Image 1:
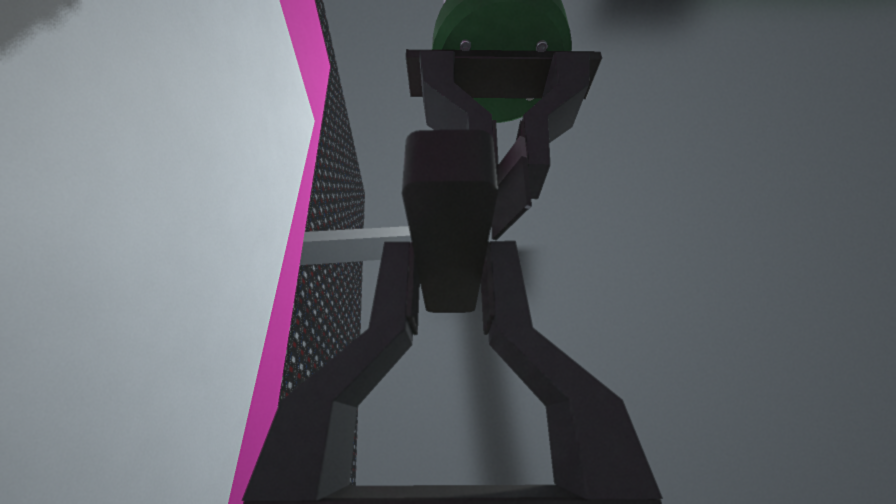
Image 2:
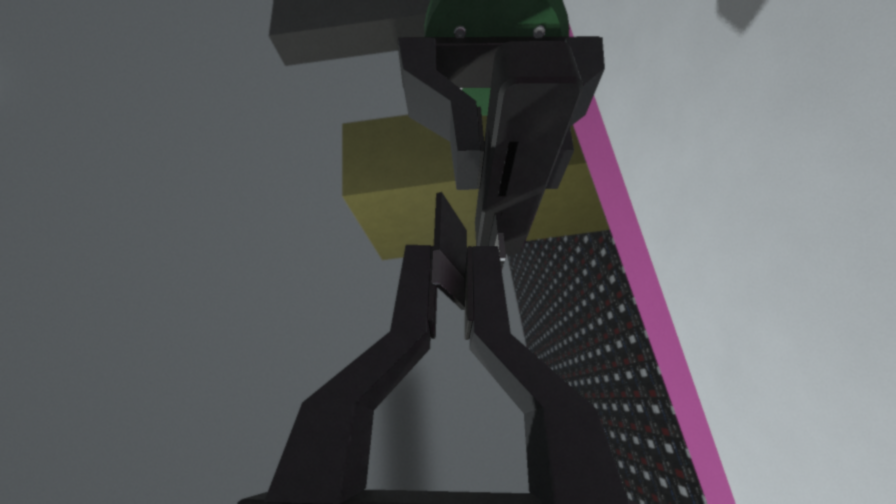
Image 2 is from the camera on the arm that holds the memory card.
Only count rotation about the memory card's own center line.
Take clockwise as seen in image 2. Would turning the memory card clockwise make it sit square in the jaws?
yes

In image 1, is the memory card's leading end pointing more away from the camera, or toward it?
toward
